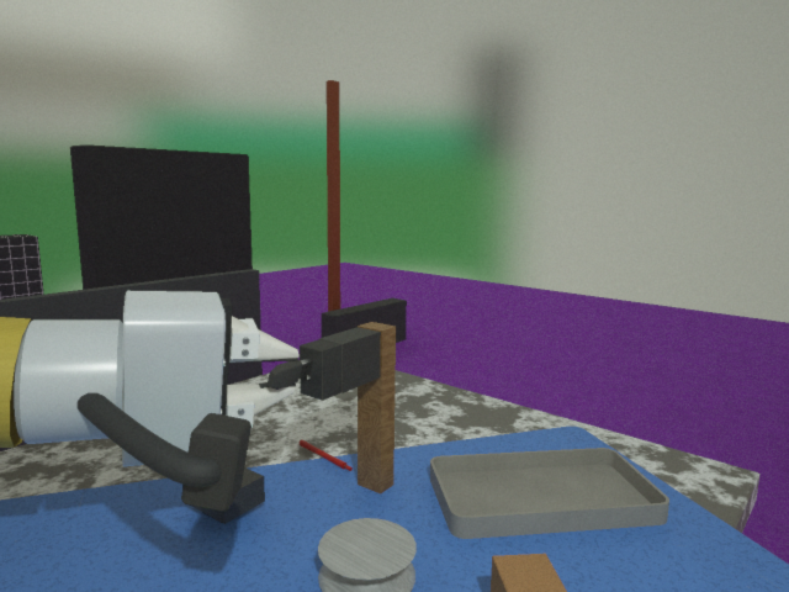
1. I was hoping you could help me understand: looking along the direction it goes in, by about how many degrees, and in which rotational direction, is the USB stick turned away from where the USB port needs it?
18.9° clockwise
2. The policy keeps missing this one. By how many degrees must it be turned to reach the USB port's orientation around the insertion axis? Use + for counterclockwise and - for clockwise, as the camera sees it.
18.9°
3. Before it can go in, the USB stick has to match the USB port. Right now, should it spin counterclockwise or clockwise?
counterclockwise
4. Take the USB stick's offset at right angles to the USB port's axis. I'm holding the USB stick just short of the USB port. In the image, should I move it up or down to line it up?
down
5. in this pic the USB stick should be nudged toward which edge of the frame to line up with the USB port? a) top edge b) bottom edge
b
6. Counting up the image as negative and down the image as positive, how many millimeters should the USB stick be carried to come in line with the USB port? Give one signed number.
+4.0 mm
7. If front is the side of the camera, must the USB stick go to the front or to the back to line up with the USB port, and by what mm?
To the back, 4.3 mm.
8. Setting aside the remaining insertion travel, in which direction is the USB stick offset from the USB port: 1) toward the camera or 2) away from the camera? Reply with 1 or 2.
1
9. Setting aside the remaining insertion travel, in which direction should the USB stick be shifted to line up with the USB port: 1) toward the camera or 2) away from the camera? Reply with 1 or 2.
2
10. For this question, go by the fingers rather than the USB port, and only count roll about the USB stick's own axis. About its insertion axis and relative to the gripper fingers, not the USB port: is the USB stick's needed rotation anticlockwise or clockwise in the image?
anticlockwise
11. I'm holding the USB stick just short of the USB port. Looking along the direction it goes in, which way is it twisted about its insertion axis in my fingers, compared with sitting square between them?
Clockwise
